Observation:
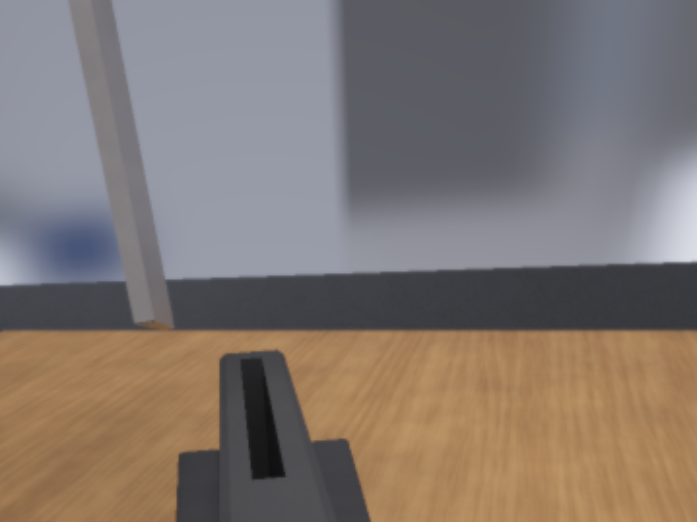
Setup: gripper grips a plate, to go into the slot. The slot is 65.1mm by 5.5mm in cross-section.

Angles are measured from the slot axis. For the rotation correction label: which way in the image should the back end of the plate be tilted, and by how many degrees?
Right, 4°
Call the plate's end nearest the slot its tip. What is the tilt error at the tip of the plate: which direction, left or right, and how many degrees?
Right, 4°
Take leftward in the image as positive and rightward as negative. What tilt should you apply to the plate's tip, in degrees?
4°
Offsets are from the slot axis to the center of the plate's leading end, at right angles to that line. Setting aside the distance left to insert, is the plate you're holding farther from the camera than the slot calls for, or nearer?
Farther
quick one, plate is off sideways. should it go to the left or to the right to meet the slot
to the right
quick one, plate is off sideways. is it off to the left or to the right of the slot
to the left
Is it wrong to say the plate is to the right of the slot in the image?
Yes
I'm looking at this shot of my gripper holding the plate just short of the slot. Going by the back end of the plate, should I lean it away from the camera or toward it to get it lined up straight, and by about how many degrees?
Toward the camera, 15°
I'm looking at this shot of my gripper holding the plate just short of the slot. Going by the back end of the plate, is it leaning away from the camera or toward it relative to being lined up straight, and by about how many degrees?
Away from the camera, 15°
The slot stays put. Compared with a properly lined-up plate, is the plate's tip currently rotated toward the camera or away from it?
The tip is rotated 15° toward the camera.
